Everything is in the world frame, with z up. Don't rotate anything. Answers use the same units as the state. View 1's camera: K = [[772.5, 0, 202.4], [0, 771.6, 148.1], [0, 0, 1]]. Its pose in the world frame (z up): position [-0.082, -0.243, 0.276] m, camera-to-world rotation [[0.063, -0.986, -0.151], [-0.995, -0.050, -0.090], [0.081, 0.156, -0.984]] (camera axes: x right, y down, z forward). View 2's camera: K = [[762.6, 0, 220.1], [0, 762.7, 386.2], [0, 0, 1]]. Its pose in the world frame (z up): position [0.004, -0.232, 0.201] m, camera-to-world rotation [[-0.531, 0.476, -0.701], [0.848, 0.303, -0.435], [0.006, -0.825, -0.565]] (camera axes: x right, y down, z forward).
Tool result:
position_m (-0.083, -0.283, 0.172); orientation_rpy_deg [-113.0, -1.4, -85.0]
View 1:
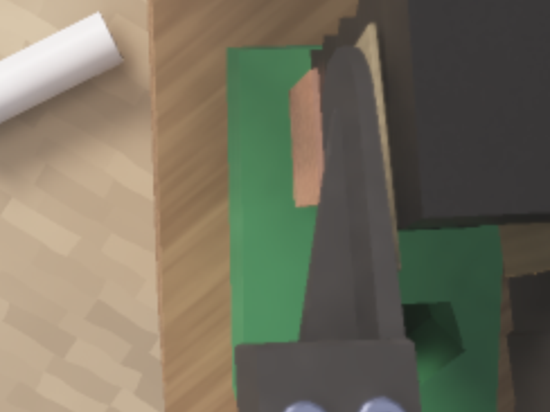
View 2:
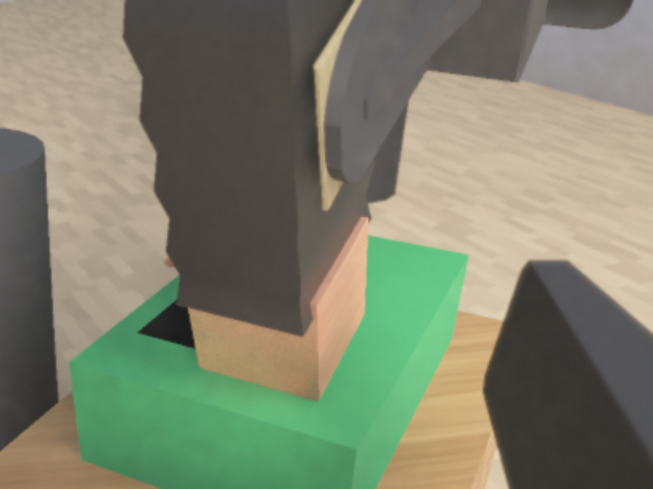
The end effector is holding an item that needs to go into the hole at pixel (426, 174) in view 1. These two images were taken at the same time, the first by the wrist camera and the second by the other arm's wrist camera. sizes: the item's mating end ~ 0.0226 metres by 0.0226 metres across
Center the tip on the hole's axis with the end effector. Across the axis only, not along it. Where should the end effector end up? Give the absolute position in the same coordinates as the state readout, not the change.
(-0.088, -0.301, 0.172)
